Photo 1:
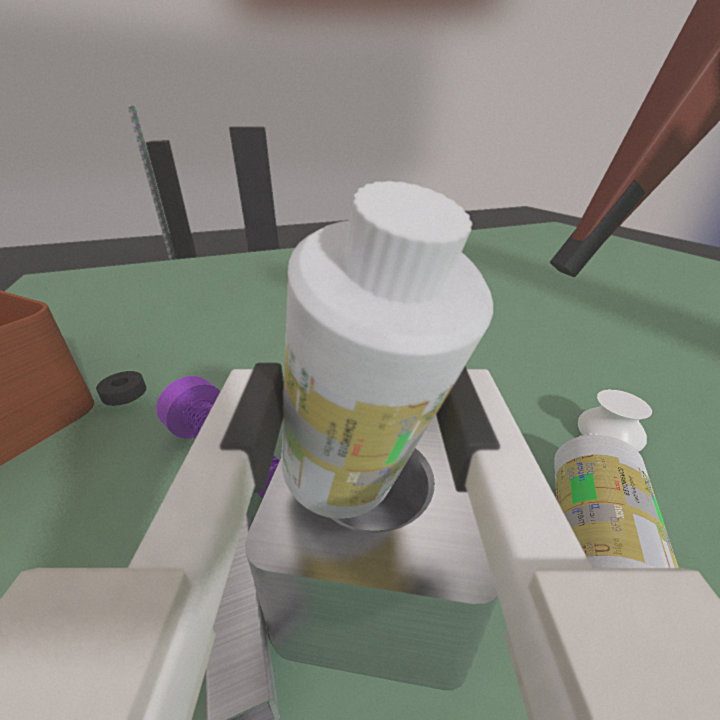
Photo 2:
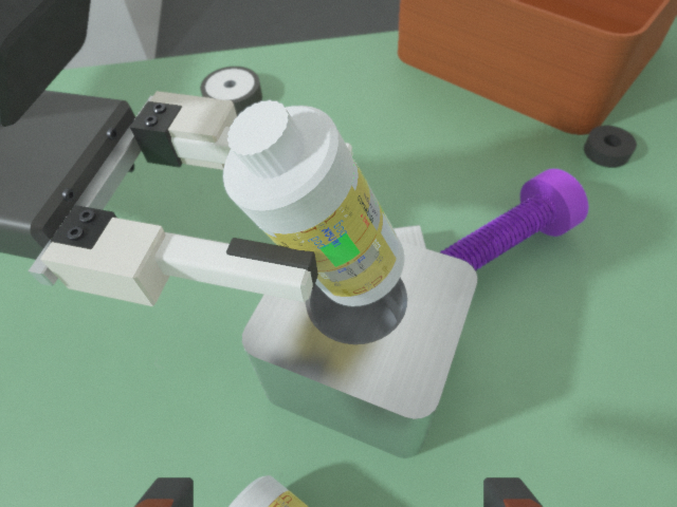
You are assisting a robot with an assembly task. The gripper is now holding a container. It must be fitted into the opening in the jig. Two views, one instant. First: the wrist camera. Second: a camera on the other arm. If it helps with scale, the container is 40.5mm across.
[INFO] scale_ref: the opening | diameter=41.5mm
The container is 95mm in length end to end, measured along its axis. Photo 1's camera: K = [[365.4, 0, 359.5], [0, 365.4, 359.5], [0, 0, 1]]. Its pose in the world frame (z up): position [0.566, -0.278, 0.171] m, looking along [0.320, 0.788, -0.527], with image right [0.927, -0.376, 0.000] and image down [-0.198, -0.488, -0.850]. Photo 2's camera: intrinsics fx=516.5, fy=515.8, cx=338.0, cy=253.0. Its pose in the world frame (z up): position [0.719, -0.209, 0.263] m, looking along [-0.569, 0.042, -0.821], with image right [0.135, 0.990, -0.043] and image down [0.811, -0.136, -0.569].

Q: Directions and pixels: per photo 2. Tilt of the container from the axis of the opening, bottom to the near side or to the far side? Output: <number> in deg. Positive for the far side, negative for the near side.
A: 6.1

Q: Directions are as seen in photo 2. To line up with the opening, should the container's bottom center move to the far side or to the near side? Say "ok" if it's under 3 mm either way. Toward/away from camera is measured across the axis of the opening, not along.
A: near side

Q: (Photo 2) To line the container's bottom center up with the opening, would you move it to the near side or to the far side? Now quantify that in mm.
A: near side, 12.1 mm

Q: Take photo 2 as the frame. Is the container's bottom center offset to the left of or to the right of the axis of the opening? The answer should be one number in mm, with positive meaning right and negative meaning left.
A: 2.7

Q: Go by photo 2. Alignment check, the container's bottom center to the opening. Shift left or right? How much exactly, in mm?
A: left, 2.7 mm

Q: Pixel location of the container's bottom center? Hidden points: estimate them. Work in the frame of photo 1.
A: [338, 461]

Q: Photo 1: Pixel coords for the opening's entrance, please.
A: [372, 475]

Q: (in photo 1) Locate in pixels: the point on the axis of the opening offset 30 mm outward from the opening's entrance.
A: [374, 413]

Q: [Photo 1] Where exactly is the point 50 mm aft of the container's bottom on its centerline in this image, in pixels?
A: [364, 375]

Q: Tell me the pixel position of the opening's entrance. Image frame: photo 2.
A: [356, 297]

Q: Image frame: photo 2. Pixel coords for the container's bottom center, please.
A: [361, 265]

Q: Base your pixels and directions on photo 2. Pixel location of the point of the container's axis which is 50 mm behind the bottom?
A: [317, 206]

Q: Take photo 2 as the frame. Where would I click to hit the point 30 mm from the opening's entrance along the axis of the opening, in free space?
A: [355, 259]

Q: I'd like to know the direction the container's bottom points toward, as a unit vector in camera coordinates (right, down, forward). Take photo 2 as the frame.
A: [0.36, 0.45, 0.82]

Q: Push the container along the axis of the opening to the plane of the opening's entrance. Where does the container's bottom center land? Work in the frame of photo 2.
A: [361, 274]

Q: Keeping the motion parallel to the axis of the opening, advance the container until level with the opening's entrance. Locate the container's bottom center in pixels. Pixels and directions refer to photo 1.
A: [339, 476]

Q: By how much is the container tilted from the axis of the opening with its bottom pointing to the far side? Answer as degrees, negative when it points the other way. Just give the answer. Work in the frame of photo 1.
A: 16.9

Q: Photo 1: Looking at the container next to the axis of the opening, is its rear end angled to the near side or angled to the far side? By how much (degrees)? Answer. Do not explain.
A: near side, 16.9°

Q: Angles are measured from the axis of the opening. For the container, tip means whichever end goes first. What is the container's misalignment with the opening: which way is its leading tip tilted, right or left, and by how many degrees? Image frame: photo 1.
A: Left, 9.8 degrees

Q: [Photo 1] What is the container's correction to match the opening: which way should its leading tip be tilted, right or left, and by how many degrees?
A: Right, 9.8 degrees
